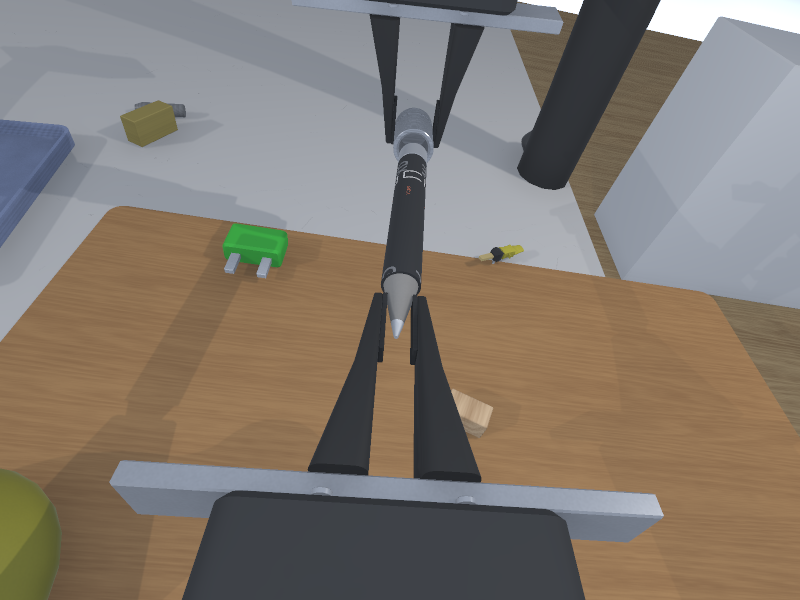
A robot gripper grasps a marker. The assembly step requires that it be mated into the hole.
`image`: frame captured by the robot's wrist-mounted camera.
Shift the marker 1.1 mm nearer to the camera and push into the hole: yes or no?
No. Swing the marker's tail end 2° to the right and 3° nearer to the camera, pivoting on its leading end. Then make that move, and slide it straight in.

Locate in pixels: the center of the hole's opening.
(413, 149)

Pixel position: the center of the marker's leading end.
(413, 155)

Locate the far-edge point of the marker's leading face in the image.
(413, 166)

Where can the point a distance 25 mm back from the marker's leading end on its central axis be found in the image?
(411, 178)

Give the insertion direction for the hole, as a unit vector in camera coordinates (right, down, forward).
[0.03, -0.69, 0.73]

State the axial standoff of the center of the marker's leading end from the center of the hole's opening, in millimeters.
5.7

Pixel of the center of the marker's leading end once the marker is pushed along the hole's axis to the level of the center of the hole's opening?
(413, 151)
